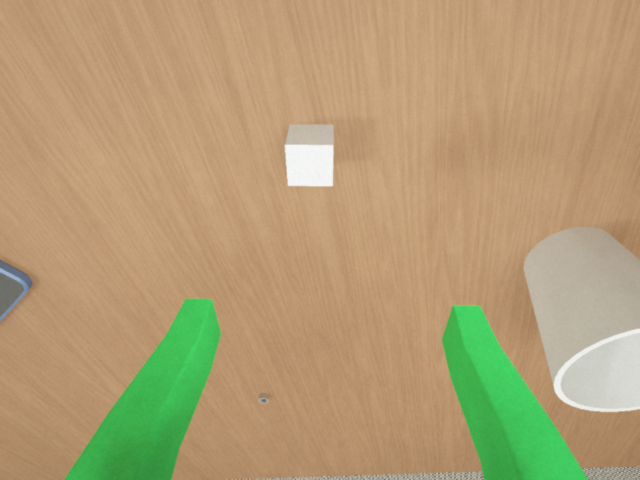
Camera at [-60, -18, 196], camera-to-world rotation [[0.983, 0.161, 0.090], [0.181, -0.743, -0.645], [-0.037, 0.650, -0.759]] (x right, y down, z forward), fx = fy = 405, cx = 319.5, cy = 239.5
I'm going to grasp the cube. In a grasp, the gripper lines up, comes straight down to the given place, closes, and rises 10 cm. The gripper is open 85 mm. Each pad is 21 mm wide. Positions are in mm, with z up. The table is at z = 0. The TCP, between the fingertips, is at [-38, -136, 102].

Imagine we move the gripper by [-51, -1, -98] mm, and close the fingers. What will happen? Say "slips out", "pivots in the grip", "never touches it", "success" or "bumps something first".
bumps something first

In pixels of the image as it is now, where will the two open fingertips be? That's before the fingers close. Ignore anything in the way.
[165, 163] and [320, 165]

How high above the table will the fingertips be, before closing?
4 mm
